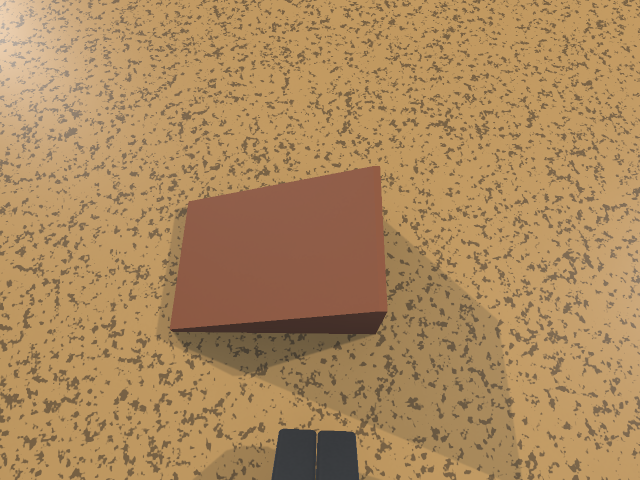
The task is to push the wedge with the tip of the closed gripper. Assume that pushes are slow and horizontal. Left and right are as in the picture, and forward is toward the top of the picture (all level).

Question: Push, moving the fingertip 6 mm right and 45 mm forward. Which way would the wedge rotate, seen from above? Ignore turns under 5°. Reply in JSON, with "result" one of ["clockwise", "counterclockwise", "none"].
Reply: {"result": "counterclockwise"}

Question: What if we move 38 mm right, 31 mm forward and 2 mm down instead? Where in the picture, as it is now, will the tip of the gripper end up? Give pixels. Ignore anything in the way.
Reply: (448, 329)

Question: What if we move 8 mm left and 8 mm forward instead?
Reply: (285, 411)
